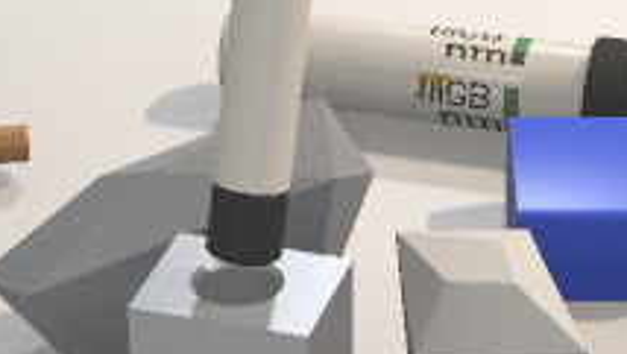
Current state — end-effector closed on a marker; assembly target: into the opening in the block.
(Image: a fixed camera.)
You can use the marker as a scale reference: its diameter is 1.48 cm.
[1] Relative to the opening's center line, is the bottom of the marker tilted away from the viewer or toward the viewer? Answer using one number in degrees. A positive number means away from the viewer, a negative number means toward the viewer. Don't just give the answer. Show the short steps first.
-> If it were straight, the marker would be seen about 59° from end-on
It's seen about 72° from end-on
Its tail end leans 72 - 59 = 13° away from the viewer, so its bottom points toward the viewer
=> -13
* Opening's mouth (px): (237, 281)
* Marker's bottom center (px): (243, 255)
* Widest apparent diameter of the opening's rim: 82 px
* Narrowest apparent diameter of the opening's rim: 42 px
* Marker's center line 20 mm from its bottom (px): (254, 156)
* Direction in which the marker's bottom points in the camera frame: [-0.08, 0.96, 0.28]
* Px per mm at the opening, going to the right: 5.2
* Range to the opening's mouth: 53.0 cm
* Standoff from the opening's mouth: 5.2 mm
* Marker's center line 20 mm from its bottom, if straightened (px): (241, 164)
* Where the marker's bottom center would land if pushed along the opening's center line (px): (243, 278)
